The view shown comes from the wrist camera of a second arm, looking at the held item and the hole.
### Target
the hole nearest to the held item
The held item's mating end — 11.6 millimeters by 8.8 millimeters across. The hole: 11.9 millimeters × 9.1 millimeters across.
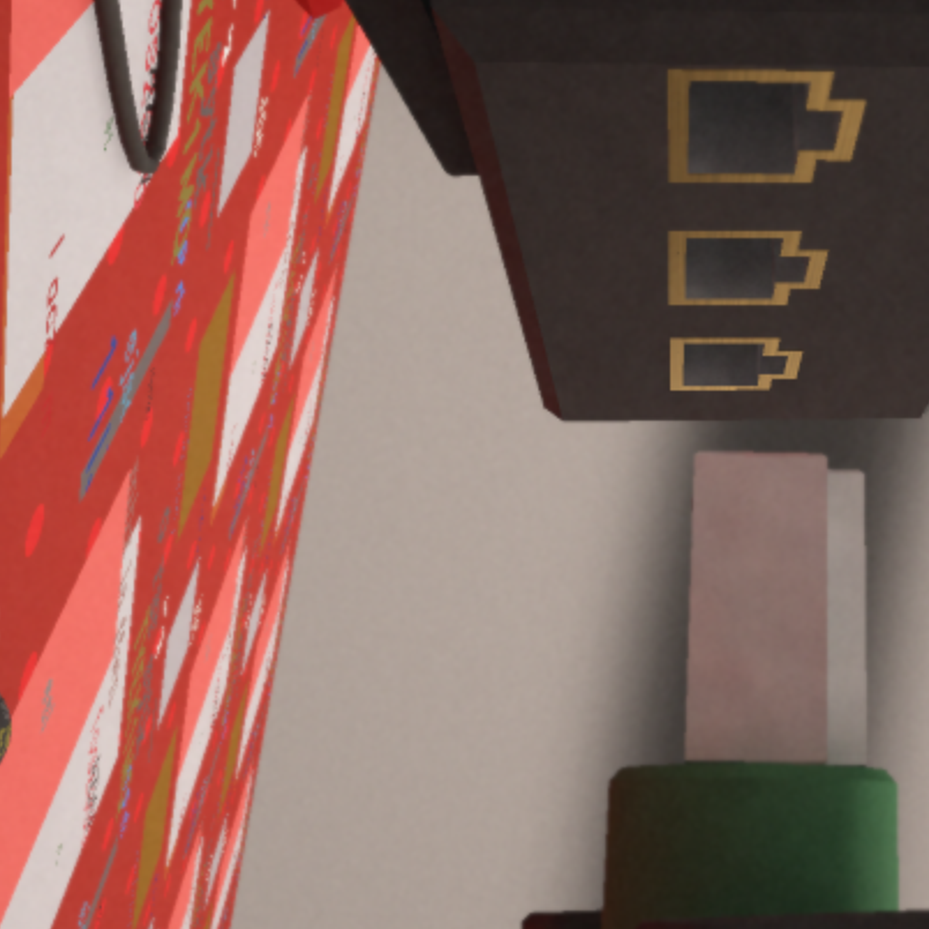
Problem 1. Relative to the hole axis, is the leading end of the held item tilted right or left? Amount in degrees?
right, 2 degrees

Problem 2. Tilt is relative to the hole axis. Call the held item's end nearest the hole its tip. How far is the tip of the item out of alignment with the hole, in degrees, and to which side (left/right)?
2 degrees, right

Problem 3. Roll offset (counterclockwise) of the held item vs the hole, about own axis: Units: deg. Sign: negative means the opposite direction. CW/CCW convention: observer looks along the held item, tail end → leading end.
1

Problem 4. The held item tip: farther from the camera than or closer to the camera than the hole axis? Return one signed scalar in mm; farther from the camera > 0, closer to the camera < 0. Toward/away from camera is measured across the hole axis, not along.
-2

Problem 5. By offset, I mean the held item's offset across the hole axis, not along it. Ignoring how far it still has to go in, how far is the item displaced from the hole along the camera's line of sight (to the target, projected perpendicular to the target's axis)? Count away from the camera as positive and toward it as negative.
-2 mm
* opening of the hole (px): (745, 130)
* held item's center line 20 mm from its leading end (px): (750, 879)
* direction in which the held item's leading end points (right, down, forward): [0.01, -0.94, 0.34]
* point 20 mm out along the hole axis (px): (753, 452)
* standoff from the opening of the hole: 22 mm
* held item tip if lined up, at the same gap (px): (754, 487)
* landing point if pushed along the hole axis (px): (748, 114)
